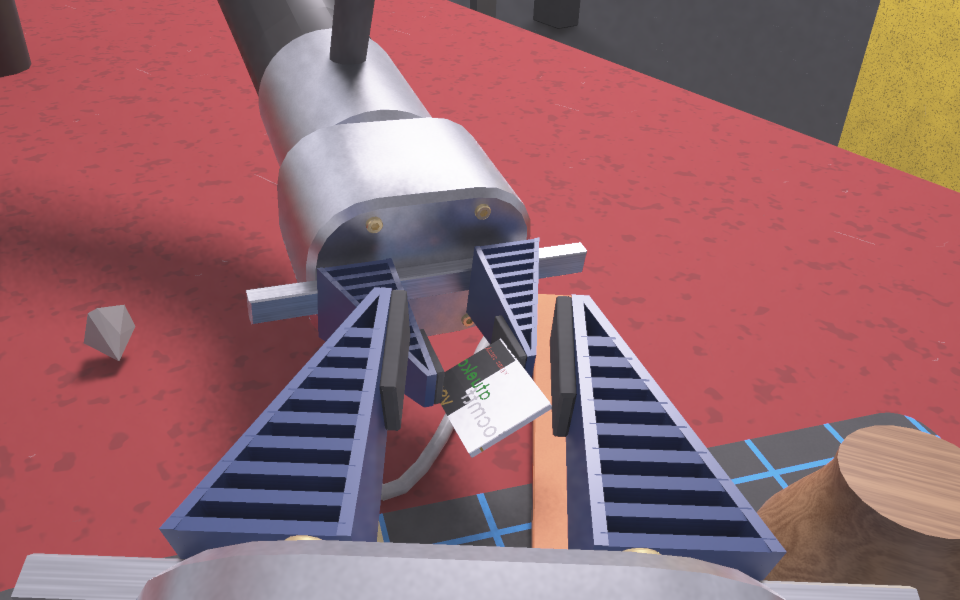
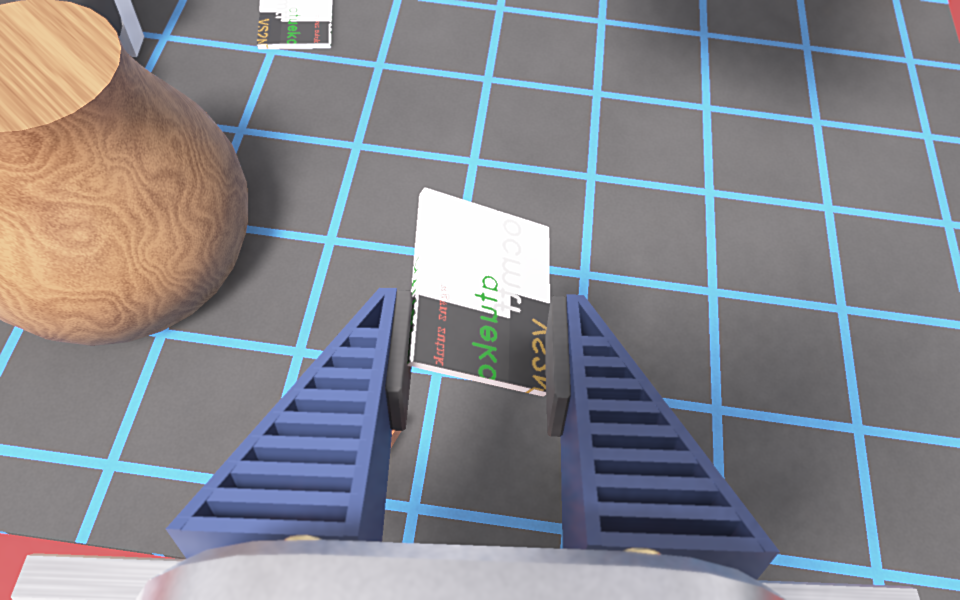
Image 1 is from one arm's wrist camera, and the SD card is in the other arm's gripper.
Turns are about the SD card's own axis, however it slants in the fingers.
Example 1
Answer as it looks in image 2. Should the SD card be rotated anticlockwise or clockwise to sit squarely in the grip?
Anticlockwise
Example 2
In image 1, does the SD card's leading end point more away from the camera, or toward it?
Toward
